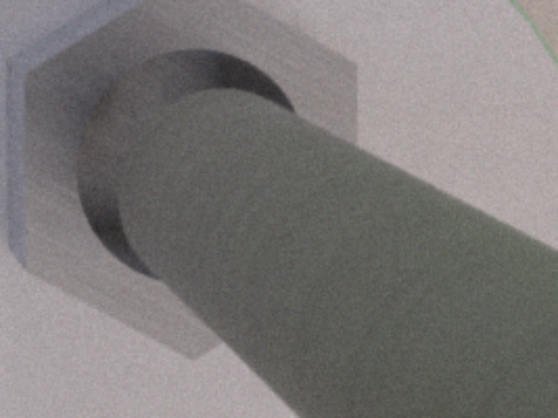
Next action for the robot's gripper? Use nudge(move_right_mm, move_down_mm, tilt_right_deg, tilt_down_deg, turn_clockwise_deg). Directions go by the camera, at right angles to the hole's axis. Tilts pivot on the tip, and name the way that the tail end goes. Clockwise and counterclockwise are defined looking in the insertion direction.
nudge(-0.4, -0.8, 0, 0, 0)
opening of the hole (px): [192, 167]
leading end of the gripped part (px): [219, 191]
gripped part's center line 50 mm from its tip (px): [430, 346]
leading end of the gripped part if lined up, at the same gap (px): [215, 183]
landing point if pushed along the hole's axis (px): [196, 174]
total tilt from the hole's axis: 0°
